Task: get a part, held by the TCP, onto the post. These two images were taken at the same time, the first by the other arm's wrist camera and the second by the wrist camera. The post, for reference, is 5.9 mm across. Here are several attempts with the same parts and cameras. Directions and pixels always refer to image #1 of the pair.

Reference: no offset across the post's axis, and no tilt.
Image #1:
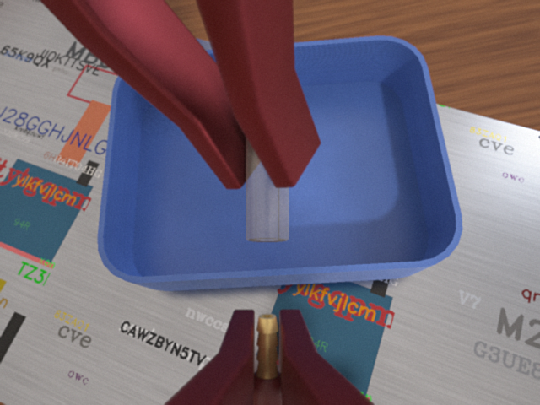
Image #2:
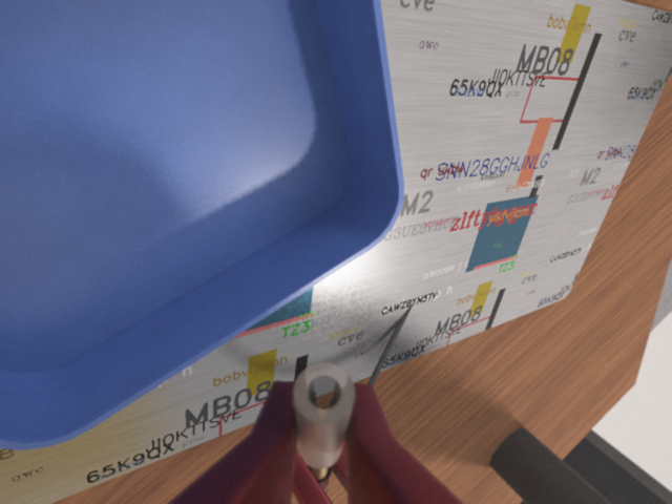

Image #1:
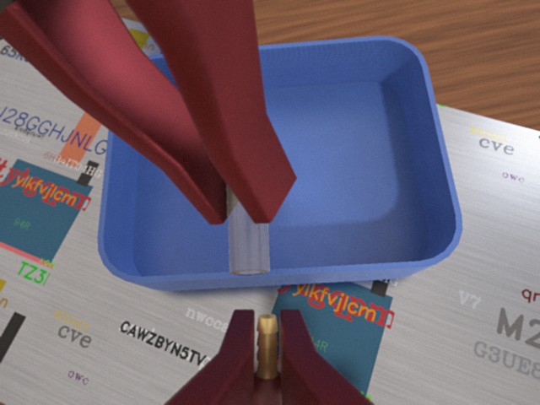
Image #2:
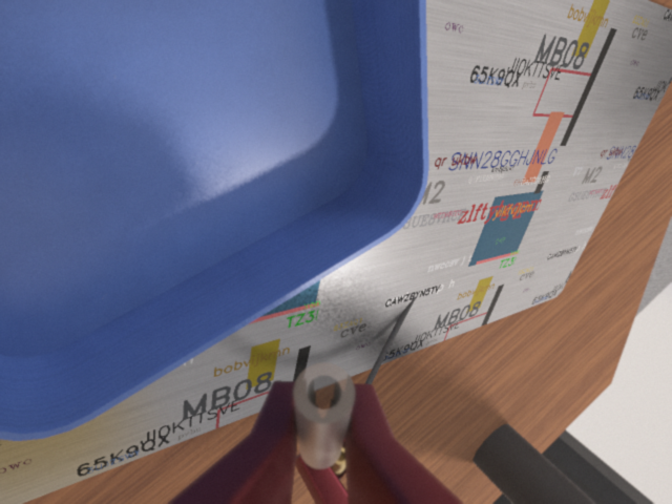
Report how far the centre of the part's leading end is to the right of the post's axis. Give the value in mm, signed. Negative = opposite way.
-4.8
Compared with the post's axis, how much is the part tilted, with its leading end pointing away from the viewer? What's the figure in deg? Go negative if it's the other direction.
-2.6
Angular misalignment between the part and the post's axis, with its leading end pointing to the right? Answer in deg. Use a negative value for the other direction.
2.1
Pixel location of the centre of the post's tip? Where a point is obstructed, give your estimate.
[267, 316]
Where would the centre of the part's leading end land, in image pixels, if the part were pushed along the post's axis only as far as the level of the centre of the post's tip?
[249, 311]
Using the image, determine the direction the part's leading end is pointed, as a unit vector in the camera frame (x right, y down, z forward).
[0.04, 1.00, -0.04]

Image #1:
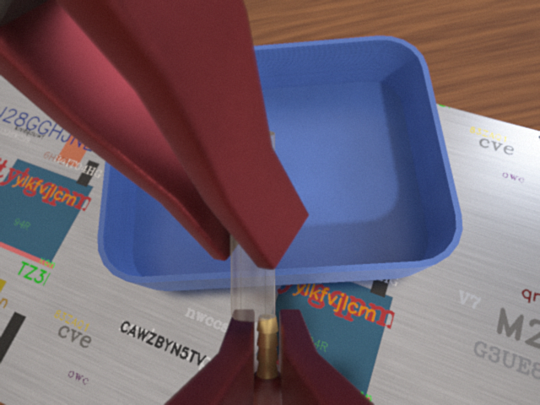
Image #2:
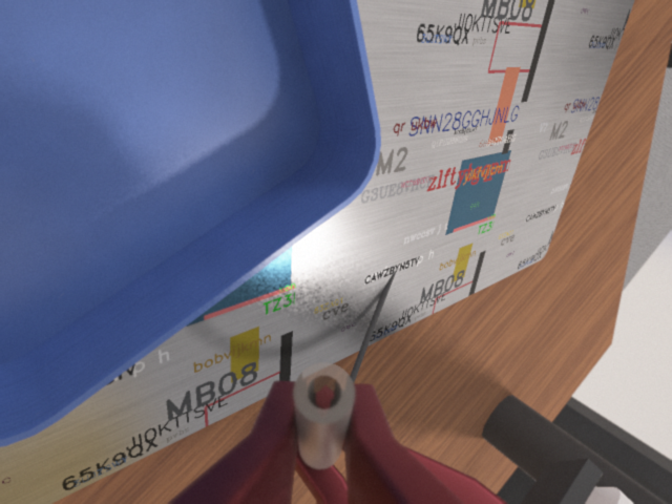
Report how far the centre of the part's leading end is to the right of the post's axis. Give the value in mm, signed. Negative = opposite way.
-3.7
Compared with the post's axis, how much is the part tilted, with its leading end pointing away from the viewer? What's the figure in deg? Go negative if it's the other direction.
0.0
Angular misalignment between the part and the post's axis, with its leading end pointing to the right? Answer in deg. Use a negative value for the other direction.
0.0
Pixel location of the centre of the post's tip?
[267, 316]
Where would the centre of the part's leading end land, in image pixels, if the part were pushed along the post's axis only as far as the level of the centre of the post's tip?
[253, 321]
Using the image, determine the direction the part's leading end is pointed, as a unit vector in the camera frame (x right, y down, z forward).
[0.00, 1.00, 0.01]

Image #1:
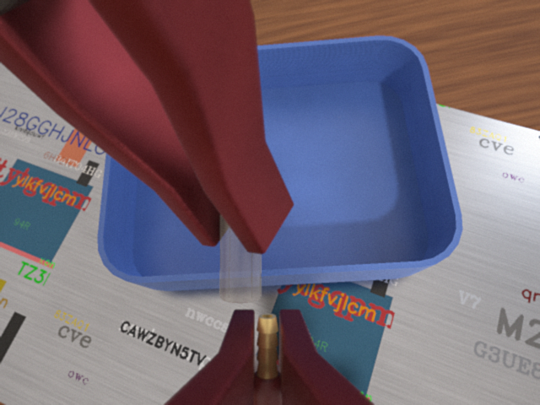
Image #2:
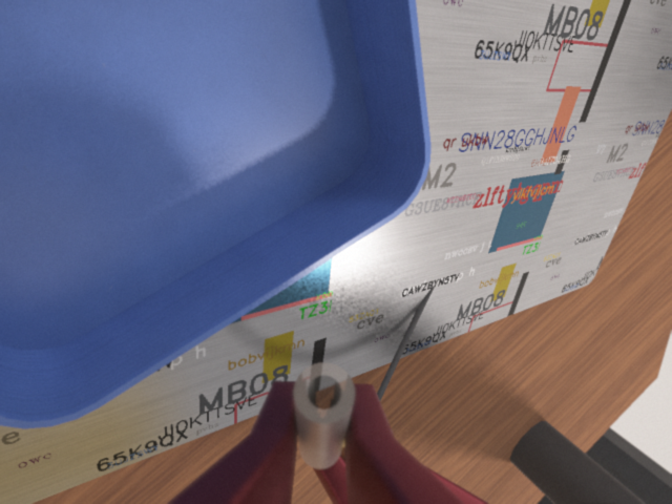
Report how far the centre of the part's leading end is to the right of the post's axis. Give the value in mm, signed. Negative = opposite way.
-7.3
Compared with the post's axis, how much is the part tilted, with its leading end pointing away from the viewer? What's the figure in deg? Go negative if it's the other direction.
0.9
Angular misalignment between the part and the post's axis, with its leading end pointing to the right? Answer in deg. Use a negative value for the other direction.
-0.9
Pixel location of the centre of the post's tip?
[267, 316]
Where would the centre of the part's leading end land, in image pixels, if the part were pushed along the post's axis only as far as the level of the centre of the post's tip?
[240, 313]
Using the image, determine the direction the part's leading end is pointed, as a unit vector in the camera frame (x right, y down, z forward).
[-0.02, 1.00, 0.02]

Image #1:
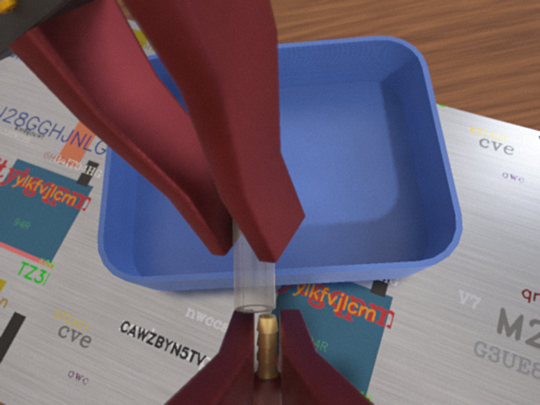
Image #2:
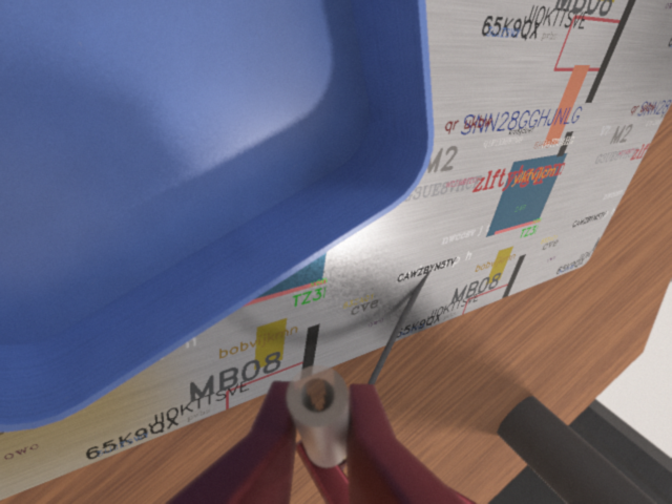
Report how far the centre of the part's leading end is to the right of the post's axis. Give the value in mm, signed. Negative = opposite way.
-3.3
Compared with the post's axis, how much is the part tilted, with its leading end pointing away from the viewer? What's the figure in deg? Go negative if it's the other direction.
-4.4
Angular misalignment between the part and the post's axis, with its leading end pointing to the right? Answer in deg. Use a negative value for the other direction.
1.1
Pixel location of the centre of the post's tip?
[267, 316]
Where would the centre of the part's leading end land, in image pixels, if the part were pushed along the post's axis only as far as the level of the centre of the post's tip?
[254, 314]
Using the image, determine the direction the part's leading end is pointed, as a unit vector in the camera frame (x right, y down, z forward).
[0.02, 1.00, -0.07]

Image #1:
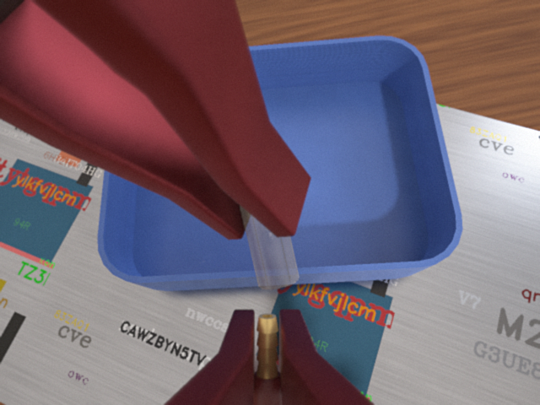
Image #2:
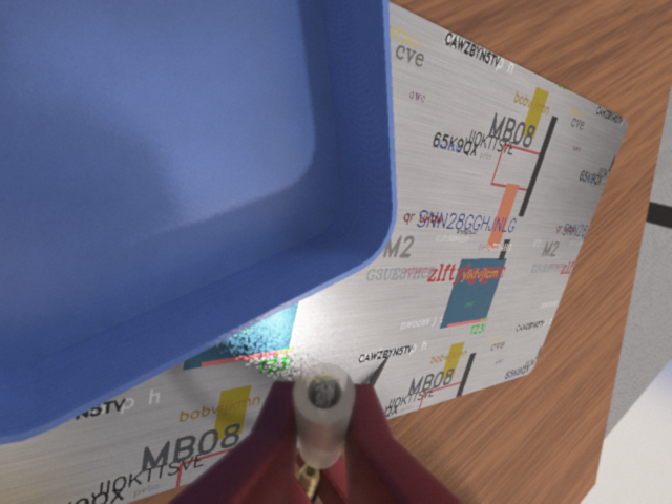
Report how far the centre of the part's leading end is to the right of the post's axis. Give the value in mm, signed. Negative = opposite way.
3.1
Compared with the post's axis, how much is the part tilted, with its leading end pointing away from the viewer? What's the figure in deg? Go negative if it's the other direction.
6.0
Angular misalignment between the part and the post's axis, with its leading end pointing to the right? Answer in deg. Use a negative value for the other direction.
12.5
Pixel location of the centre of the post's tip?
[267, 316]
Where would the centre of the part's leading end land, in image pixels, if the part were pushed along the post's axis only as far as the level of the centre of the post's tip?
[278, 314]
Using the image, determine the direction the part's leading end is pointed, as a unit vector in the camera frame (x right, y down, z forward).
[0.22, 0.97, 0.10]
